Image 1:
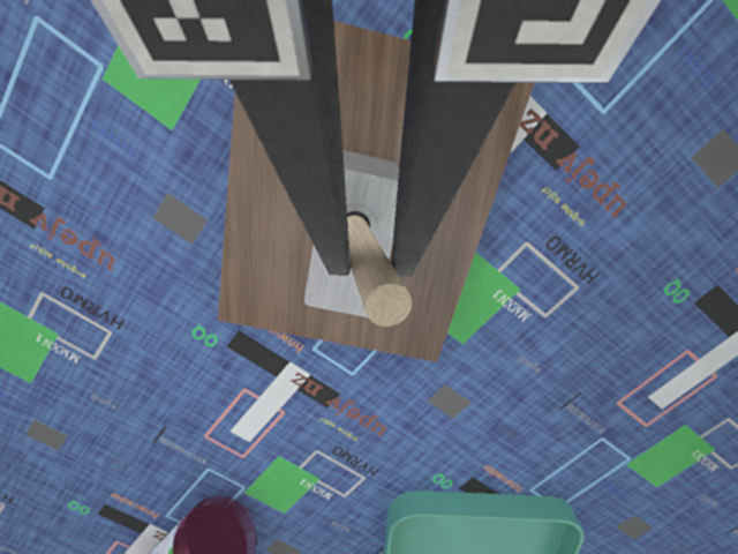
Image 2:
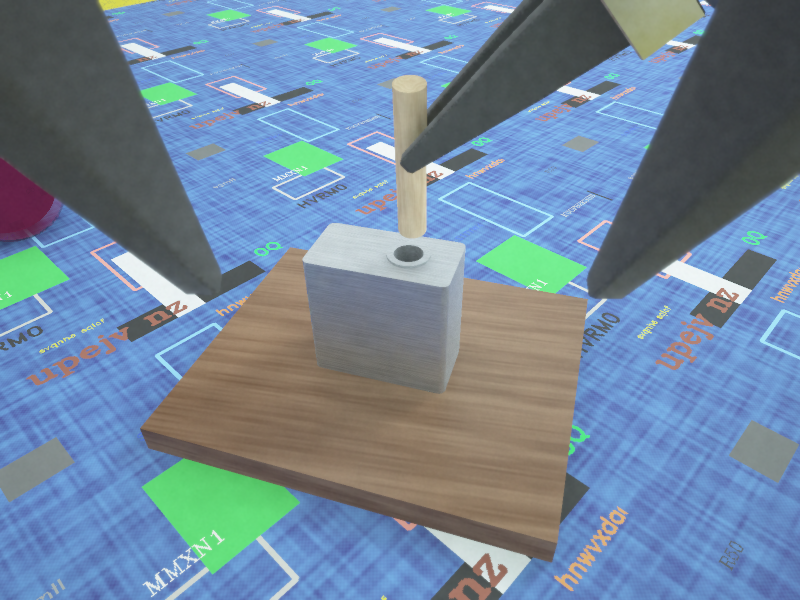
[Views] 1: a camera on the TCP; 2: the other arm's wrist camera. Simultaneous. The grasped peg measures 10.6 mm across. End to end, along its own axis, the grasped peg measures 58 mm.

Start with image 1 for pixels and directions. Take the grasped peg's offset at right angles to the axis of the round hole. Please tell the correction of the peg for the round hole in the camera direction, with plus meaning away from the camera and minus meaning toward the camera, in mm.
+1.4 mm
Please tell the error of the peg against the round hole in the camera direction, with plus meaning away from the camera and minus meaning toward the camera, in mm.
-1.4 mm
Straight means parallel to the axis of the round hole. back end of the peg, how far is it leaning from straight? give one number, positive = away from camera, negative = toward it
-2°
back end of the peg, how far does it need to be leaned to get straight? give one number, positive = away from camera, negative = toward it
+2°
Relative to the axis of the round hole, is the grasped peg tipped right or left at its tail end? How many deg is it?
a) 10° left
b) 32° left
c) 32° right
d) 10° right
d
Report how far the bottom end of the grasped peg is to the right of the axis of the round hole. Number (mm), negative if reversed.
-0.4
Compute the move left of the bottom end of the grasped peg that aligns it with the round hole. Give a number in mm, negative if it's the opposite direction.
-0.4
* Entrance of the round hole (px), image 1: [355, 225]
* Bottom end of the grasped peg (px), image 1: [353, 230]
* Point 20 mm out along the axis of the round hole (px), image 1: [353, 242]
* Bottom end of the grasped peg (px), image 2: [412, 228]
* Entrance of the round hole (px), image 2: [408, 253]
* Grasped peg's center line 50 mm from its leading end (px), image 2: [409, 108]
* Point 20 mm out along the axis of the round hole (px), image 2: [408, 207]
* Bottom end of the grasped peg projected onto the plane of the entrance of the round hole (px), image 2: [412, 253]
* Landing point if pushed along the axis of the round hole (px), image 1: [355, 222]
